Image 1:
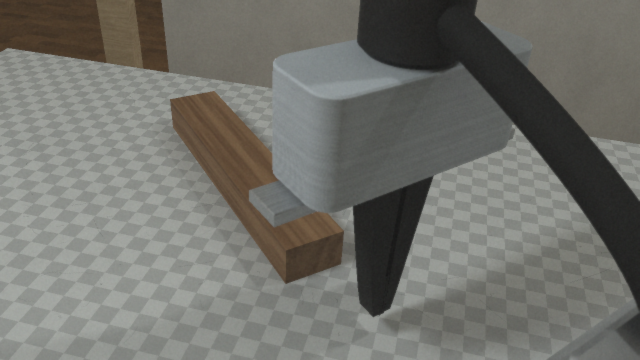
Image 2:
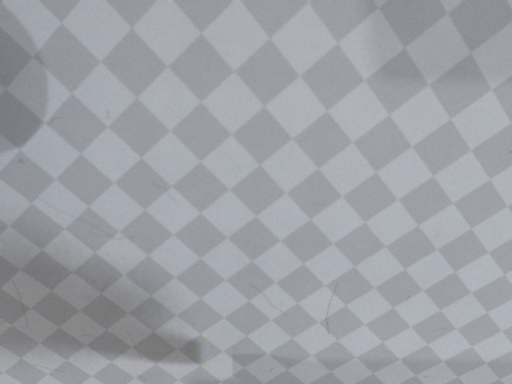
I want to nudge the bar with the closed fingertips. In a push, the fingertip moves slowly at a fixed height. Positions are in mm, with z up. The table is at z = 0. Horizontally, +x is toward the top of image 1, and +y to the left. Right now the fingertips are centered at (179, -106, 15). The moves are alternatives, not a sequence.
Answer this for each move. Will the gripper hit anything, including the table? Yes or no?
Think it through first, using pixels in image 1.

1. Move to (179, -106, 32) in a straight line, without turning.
Path of the gripper's tip: (374, 307) to (377, 284)
Height above the table: 15 mm to 32 mm
Nothing is in the way.
Answer: No

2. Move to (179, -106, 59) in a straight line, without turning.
Path of the gripper's tip: (374, 307) to (383, 242)
Height above the table: 15 mm to 59 mm
Nothing is in the way.
Answer: No
